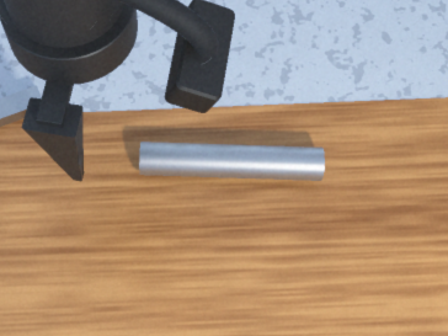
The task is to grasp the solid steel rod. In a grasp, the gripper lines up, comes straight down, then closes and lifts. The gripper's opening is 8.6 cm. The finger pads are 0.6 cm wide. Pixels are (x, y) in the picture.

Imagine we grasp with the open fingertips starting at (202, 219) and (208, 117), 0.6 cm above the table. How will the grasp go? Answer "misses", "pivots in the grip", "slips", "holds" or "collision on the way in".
holds
